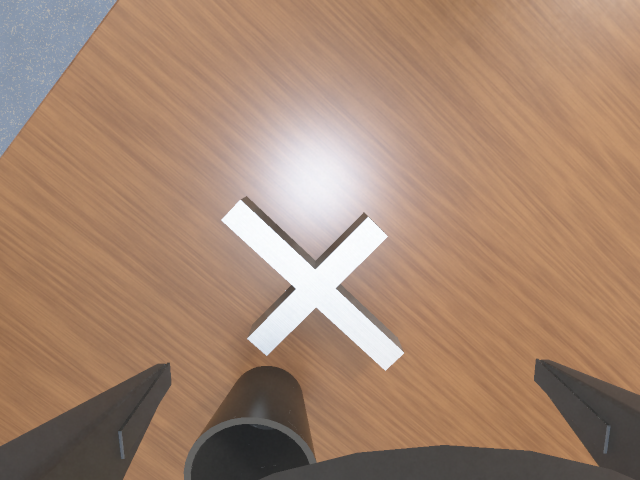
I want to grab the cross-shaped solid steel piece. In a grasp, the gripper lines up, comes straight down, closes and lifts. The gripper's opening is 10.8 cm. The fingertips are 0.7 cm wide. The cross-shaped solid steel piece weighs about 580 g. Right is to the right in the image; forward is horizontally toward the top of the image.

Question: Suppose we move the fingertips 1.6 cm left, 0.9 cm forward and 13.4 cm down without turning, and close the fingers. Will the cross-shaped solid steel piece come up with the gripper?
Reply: Yes.

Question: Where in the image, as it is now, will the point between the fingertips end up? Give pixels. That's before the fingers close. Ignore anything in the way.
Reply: (307, 247)

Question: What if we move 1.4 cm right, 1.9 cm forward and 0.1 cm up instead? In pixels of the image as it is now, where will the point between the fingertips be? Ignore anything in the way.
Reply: (404, 312)

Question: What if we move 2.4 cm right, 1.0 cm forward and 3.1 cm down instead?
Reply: (412, 304)
